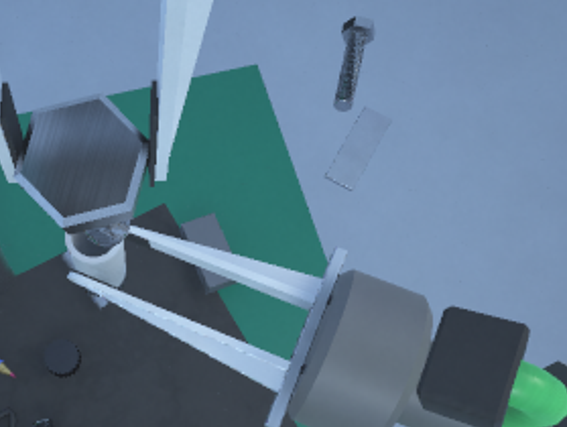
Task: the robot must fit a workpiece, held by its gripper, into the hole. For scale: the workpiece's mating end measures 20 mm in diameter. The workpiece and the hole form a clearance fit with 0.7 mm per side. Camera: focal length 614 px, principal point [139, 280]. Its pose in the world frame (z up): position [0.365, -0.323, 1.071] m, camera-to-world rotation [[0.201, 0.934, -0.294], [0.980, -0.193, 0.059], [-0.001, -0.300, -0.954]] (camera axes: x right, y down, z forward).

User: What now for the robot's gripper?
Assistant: Tilt the workpiece's tail end 2° right and 9° farther from the camera, pivoting on its leading end. Shift the workpiece 6.7 mm left and 4.4 mm farther from the camera. Then slide it straight in.
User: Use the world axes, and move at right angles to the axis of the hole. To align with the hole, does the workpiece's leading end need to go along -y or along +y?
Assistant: -y
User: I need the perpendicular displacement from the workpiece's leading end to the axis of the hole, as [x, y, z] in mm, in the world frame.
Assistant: [-4.4, -6.7, 0.2]
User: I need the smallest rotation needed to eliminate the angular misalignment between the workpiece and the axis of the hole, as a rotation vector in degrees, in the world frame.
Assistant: [-2, -9, 0]
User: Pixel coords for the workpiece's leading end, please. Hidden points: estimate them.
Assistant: [107, 224]
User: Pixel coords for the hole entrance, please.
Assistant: [93, 235]
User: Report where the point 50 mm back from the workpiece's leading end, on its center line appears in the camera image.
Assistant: [98, 202]
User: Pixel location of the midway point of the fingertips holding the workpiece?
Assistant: [88, 171]
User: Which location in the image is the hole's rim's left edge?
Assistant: [71, 239]
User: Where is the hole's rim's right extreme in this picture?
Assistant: [116, 230]
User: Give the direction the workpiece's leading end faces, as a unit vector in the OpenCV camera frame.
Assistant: [0.01, 0.06, 1.00]
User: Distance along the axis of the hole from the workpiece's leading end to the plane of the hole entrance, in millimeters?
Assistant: Hard to tell at this size: about 11 to 40 mm. A closer look would help.
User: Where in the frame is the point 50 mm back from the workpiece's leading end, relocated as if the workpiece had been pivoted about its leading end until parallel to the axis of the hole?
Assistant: [100, 179]
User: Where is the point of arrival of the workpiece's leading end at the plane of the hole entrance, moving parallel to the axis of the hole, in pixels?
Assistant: [109, 241]
